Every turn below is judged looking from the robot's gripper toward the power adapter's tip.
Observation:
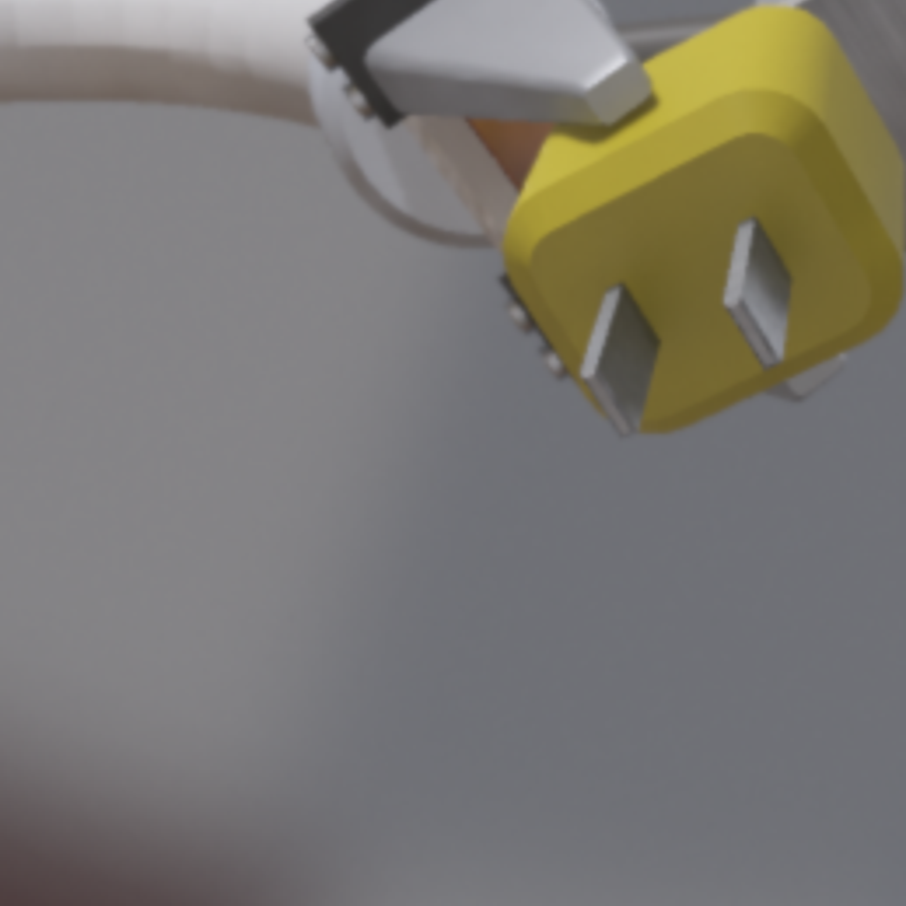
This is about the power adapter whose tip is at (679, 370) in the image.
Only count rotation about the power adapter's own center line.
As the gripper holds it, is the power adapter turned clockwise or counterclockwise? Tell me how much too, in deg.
counterclockwise, 5°
